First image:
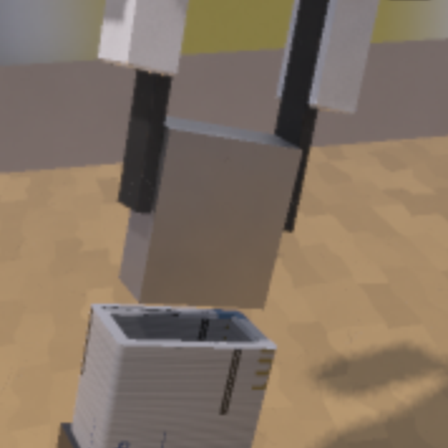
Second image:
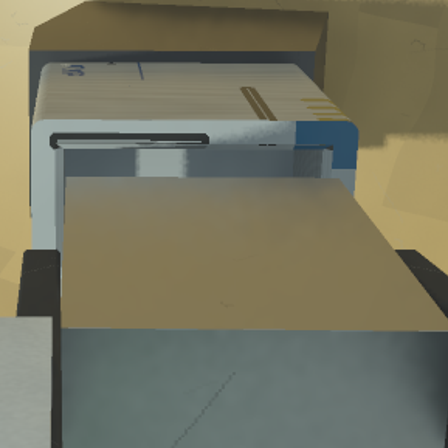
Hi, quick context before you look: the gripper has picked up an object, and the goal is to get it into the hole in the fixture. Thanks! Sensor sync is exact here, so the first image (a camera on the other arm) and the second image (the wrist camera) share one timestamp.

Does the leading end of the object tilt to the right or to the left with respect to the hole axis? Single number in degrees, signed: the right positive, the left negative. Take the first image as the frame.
0
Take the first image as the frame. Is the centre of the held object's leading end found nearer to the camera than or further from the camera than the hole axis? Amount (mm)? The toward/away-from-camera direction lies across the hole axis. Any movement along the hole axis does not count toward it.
nearer, 0.2 mm
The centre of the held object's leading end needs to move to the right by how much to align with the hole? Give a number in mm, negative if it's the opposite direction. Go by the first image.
-0.3
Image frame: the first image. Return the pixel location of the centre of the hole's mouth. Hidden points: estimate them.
[184, 326]
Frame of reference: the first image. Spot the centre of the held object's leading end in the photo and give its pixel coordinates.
[192, 294]
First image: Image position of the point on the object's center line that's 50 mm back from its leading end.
[221, 152]
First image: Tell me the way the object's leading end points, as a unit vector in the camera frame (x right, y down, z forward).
[-0.23, 0.90, 0.38]
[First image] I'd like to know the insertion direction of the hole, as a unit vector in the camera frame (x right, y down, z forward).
[-0.23, 0.90, 0.38]
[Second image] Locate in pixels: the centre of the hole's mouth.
[191, 211]
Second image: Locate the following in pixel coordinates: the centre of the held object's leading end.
[199, 237]
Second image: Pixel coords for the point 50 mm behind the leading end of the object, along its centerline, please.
[244, 383]
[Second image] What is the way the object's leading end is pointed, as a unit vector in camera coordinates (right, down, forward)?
[0.02, -0.26, 0.97]
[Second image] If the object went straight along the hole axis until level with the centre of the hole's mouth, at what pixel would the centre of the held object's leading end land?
[192, 212]
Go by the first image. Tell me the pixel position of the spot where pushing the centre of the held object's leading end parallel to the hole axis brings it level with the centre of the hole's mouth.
[185, 326]
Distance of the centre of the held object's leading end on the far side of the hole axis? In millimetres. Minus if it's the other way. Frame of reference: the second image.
+0.3
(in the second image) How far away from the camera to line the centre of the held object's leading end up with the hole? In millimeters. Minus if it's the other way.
-0.3
